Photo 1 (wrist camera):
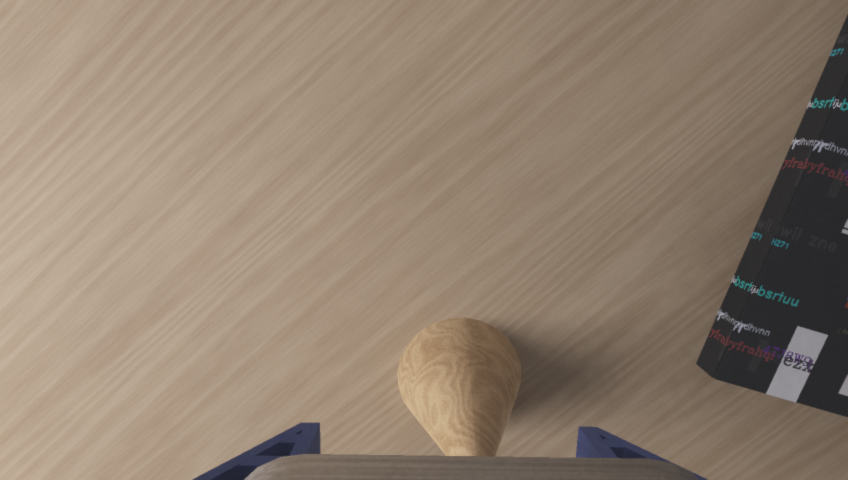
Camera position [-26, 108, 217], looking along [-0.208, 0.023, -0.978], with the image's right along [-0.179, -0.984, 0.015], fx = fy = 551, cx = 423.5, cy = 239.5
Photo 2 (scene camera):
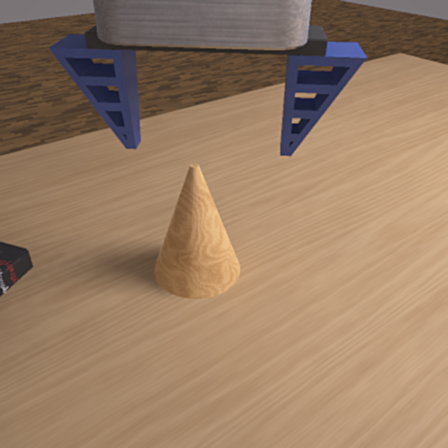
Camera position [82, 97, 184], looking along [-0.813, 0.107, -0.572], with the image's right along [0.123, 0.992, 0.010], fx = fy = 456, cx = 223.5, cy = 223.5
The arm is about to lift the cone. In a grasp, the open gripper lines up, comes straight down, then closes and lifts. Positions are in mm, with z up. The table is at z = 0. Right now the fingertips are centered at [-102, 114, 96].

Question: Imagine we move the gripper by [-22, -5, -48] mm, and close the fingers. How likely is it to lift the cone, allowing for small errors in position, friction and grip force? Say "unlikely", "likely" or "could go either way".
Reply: could go either way

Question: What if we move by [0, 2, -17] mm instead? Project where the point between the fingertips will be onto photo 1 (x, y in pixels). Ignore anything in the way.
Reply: [436, 408]

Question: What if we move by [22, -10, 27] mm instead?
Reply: [489, 408]

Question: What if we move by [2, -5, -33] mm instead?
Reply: [459, 370]
